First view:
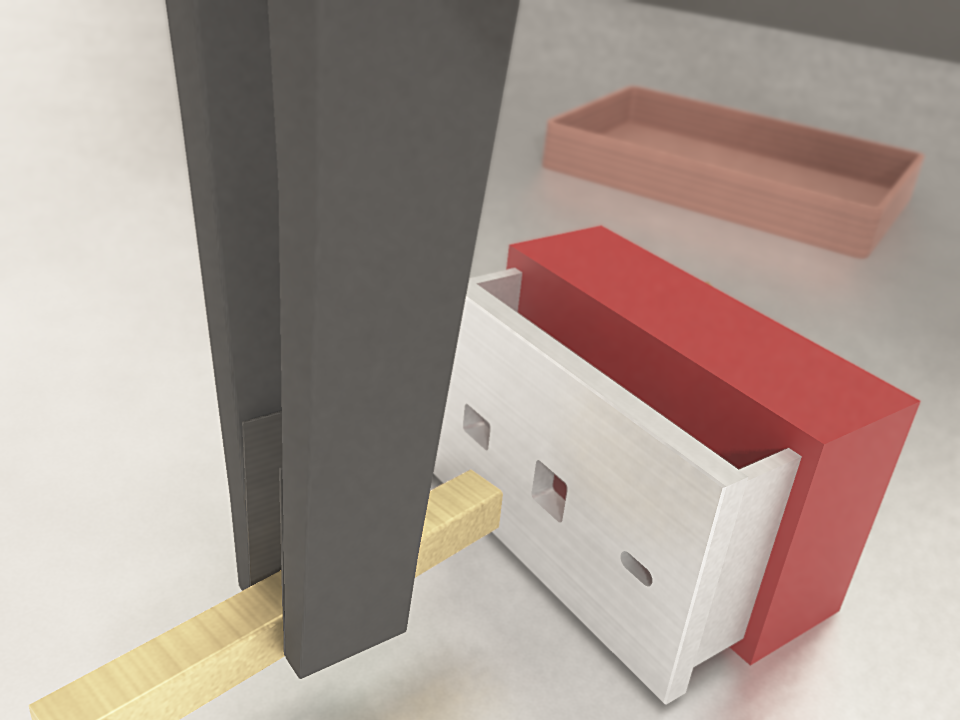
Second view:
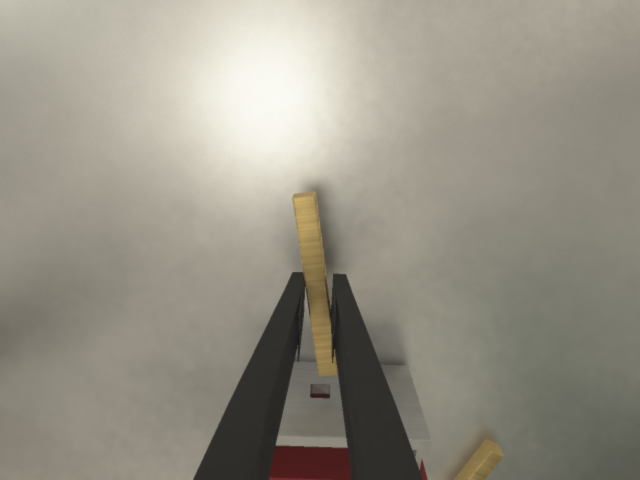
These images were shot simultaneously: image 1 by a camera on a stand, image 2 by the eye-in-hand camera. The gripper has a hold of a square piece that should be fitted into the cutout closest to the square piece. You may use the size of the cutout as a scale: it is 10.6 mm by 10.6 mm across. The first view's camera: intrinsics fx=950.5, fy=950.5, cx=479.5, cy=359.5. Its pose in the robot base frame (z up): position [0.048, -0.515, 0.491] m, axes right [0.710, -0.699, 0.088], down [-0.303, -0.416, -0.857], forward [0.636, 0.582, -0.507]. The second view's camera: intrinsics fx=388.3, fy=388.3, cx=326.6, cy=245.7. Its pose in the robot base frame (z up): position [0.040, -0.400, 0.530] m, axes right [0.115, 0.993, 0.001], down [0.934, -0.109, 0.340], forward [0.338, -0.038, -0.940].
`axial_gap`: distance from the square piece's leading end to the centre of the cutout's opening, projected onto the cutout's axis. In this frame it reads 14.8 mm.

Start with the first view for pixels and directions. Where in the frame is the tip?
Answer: (483, 498)
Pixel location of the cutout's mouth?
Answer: (549, 491)
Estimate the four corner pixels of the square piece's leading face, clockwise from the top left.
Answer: (469, 468), (503, 491), (498, 529), (465, 505)
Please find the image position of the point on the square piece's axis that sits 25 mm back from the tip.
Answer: (389, 552)
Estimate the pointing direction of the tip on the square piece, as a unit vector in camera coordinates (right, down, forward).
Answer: [0.71, -0.31, 0.63]
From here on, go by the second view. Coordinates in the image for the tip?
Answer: (328, 369)
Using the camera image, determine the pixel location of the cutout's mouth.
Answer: (320, 390)
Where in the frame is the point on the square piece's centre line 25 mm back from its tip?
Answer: (322, 326)
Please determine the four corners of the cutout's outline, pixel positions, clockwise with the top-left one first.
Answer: (310, 383), (330, 384), (330, 398), (309, 397)
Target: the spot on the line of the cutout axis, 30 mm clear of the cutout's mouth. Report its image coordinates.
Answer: (322, 341)
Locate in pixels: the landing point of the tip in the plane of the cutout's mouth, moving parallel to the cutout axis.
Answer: (326, 393)
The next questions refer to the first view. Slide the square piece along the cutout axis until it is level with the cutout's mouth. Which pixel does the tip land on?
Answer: (540, 477)
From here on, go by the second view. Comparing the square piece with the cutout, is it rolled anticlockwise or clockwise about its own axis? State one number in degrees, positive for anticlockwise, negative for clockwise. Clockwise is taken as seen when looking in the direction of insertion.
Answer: 0
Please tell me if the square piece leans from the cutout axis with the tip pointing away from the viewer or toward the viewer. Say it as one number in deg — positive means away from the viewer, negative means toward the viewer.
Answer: 0
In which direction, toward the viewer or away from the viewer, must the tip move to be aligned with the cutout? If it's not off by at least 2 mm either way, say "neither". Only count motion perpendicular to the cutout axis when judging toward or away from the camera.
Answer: neither
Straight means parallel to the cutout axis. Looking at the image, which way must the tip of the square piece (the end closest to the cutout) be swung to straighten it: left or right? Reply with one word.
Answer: left
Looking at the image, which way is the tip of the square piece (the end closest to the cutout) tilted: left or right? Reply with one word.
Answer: right
